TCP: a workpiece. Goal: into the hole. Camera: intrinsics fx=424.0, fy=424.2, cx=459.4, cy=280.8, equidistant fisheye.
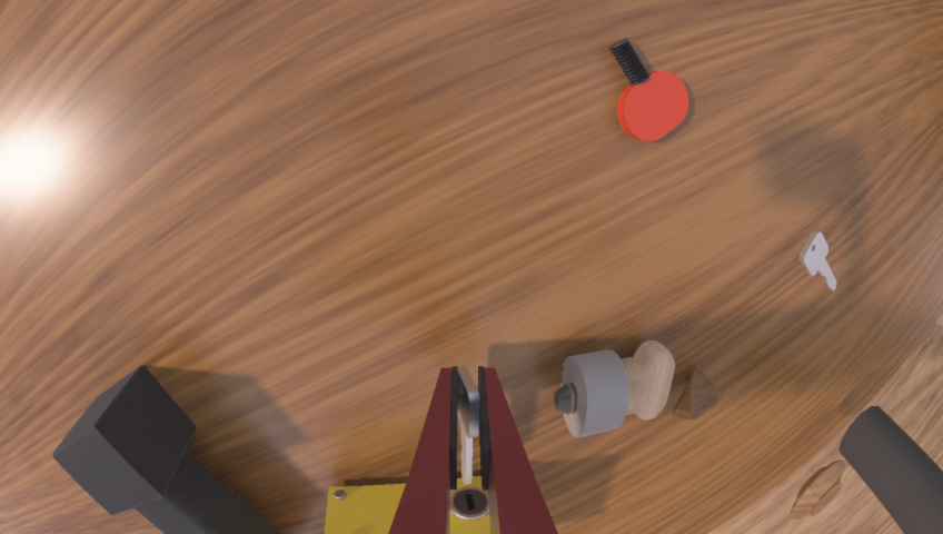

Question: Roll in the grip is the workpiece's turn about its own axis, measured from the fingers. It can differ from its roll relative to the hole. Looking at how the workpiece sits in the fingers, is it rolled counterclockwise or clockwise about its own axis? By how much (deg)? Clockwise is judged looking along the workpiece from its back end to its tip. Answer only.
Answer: Counterclockwise, 14.5 deg
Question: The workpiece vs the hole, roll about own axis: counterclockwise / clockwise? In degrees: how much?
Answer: Counterclockwise, 5.7 deg
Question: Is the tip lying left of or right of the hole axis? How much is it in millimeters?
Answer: Left, 2.1 mm
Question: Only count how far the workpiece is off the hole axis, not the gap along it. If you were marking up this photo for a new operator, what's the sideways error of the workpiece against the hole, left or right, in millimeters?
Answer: Left, 2.1 mm
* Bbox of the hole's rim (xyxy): [464, 493, 476, 510]
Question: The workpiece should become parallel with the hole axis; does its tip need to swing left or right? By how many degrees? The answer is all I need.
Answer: 0.0 deg
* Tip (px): (465, 481)
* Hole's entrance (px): (470, 501)
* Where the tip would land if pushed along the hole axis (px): (465, 502)
